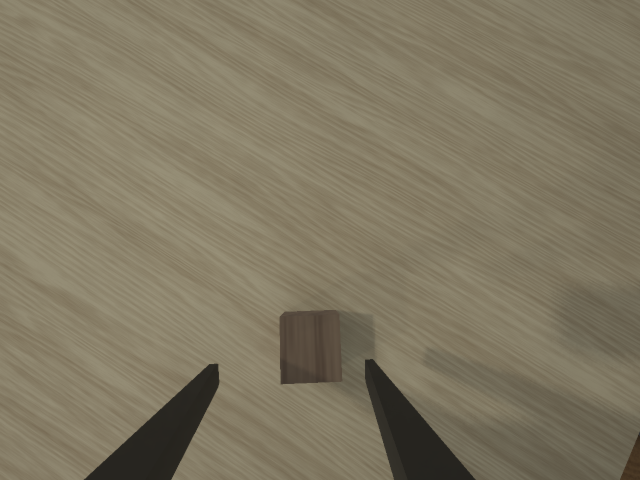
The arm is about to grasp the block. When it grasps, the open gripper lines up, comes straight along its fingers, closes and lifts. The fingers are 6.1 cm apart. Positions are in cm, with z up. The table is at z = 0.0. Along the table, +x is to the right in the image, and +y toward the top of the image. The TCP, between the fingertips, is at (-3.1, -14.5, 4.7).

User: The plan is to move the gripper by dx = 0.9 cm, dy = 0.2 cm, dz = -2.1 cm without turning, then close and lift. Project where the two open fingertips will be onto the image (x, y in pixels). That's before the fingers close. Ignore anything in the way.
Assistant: (252, 355) and (376, 352)

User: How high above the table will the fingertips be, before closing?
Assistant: 2.6 cm

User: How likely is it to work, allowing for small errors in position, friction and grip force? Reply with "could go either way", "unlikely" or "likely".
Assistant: could go either way

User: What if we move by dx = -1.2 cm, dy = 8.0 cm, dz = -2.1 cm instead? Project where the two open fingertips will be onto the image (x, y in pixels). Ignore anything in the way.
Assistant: (216, 199) and (332, 197)

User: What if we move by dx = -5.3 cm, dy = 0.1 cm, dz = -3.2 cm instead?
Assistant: (136, 353) and (254, 350)

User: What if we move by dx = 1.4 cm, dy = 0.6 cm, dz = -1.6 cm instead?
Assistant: (261, 348) and (389, 345)
